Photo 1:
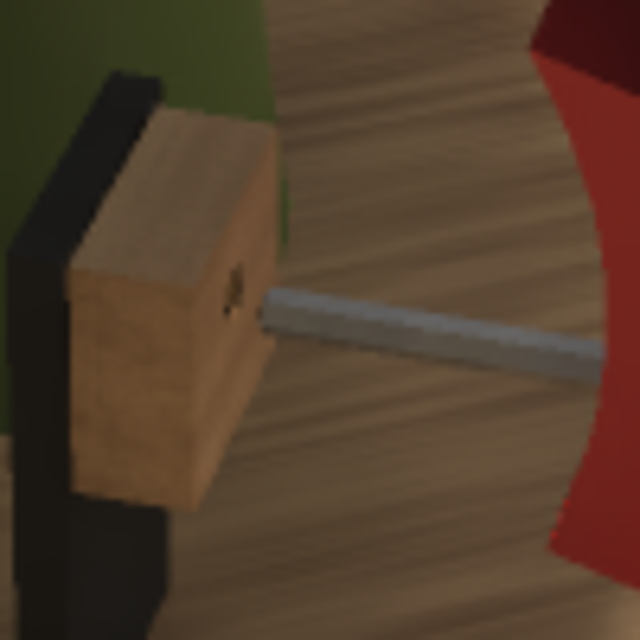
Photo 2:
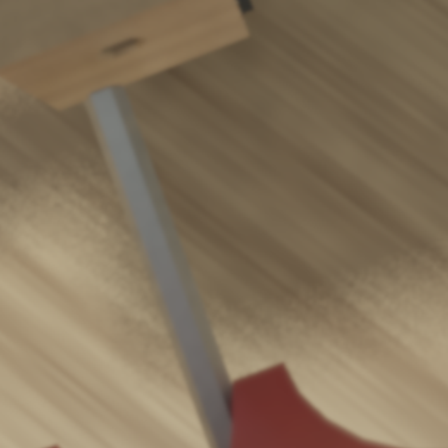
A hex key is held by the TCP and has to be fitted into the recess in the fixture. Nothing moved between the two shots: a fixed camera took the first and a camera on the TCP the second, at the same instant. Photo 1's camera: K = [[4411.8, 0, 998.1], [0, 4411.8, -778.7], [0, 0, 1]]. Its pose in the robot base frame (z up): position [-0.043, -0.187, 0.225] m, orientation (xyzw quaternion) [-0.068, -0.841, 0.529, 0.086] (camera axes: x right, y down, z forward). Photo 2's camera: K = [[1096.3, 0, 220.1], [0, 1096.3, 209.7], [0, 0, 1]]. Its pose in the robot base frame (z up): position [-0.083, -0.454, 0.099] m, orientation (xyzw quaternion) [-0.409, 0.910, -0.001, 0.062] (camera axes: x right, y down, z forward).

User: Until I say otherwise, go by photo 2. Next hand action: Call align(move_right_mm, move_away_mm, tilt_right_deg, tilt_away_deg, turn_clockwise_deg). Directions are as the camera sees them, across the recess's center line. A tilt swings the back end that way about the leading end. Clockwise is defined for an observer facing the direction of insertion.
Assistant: align(2.7, 0.7, 0, 0, 0)
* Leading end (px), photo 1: (264, 310)
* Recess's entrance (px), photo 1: (234, 293)
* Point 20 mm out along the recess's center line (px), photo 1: (495, 336)
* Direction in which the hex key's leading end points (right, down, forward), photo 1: [-0.98, -0.13, 0.11]
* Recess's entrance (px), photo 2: (121, 48)
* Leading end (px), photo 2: (103, 91)
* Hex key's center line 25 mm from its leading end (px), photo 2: (206, 376)
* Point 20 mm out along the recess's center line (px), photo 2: (203, 271)
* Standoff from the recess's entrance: 3 mm
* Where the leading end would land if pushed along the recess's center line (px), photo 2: (90, 57)
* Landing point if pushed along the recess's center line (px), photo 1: (223, 303)
